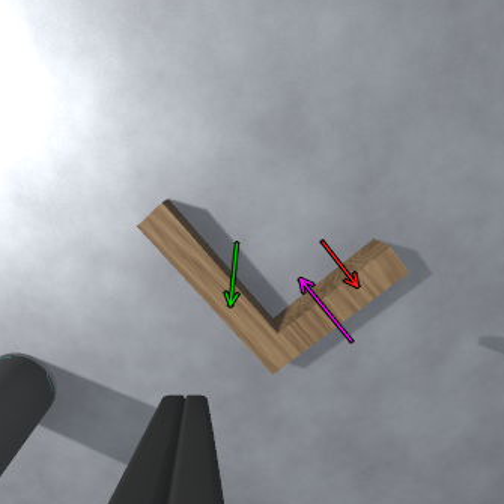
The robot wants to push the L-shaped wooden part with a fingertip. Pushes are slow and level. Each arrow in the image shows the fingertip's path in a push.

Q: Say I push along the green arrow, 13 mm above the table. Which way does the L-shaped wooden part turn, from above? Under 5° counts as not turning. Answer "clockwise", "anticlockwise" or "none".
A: anticlockwise
